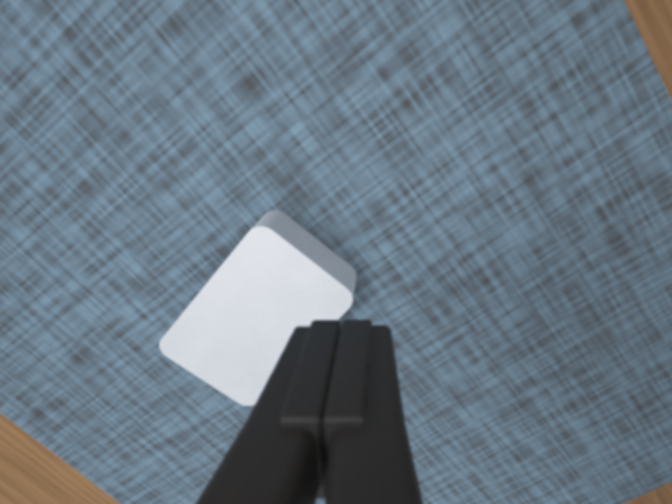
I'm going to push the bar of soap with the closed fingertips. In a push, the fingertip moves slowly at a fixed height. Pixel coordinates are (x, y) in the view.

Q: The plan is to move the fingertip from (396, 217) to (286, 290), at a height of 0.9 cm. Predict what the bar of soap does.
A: It slides along with almost no turn.
